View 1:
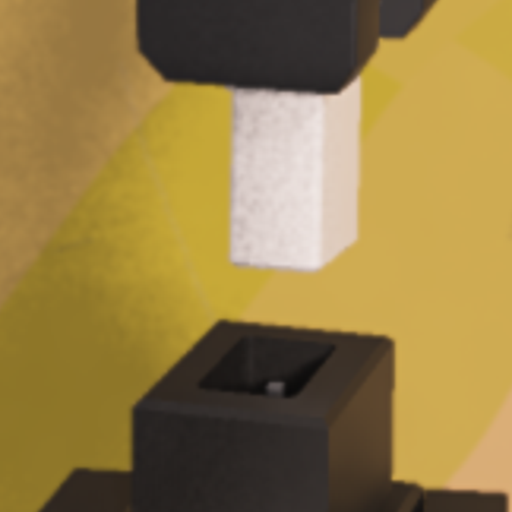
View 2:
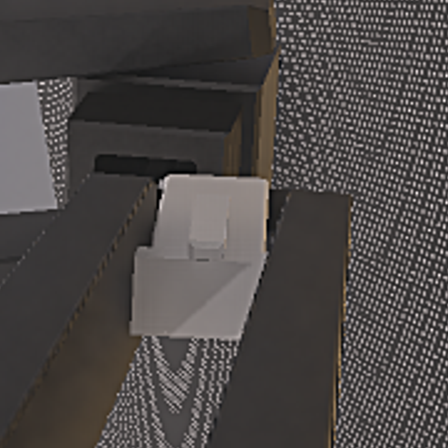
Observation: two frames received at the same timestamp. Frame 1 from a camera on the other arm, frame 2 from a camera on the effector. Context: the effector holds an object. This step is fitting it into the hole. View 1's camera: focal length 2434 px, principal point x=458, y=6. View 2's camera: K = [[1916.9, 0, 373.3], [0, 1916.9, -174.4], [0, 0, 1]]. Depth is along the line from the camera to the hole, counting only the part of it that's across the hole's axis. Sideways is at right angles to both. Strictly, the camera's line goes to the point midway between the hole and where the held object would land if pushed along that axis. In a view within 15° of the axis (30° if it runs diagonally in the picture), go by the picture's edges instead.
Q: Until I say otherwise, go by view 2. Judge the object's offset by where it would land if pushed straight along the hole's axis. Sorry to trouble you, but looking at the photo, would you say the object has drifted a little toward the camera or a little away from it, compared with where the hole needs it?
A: toward

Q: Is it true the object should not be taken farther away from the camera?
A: No

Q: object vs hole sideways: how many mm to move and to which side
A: 6 mm, left

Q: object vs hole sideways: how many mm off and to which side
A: 6 mm, right

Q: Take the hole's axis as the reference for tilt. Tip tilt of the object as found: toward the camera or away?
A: As found, the tip is tilted 3° away from the camera.

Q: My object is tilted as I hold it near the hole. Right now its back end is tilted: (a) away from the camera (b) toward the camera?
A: b

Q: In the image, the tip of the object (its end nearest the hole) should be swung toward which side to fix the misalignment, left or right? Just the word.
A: right
